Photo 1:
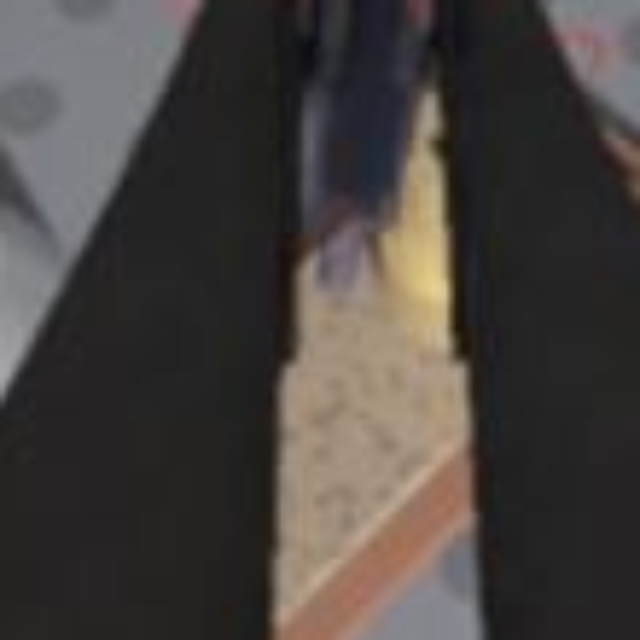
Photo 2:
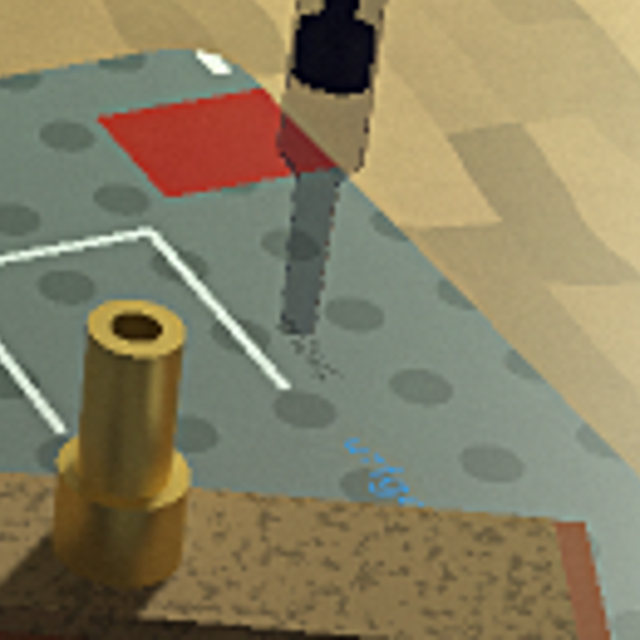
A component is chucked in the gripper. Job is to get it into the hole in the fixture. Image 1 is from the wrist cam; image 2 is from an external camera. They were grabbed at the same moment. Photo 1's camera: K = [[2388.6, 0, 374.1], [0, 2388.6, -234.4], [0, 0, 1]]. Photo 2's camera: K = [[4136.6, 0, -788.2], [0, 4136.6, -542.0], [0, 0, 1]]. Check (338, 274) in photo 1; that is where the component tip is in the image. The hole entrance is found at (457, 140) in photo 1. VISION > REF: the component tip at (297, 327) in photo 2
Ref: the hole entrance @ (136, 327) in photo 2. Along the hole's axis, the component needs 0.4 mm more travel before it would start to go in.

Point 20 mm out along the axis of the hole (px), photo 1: (463, 27)
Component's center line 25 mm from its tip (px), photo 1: (352, 172)
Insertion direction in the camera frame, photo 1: [0.00, 0.61, 0.79]
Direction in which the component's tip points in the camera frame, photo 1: [-0.06, 0.51, 0.86]
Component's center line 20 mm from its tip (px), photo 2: (319, 162)
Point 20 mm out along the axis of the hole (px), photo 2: (150, 174)
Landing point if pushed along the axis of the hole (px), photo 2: (297, 330)
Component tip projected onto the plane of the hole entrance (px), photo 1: (338, 276)

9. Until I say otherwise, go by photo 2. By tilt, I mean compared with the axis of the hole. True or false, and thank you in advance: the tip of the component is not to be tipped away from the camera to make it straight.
False

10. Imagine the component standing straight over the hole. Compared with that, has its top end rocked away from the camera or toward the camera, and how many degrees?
Away from the camera, 8 degrees.

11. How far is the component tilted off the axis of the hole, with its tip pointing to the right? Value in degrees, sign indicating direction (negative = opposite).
-1
